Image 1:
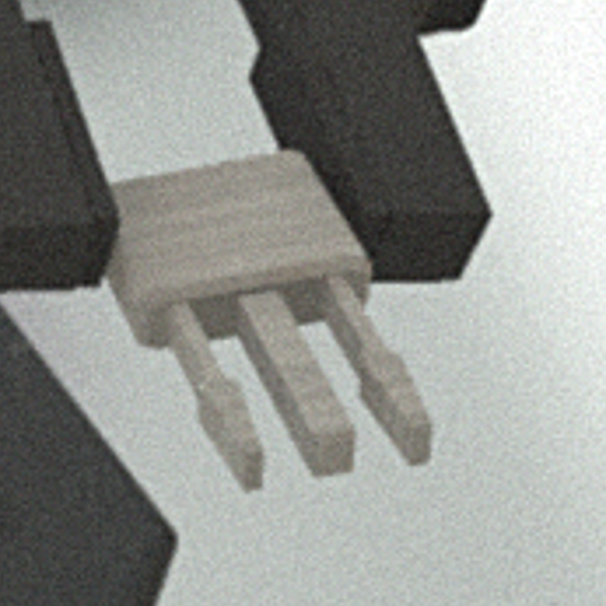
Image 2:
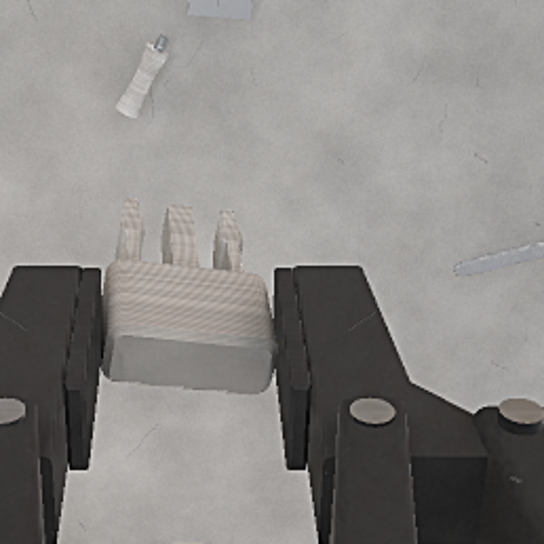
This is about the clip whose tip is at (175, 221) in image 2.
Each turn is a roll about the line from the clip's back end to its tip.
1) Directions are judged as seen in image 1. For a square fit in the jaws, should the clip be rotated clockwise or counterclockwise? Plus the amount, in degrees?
10 deg clockwise

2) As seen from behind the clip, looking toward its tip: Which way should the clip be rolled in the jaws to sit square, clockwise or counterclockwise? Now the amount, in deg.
10 deg counterclockwise

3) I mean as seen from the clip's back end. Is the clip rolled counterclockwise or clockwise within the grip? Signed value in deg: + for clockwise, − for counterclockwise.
10

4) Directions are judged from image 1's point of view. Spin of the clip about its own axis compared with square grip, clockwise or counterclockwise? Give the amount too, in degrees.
10 deg counterclockwise
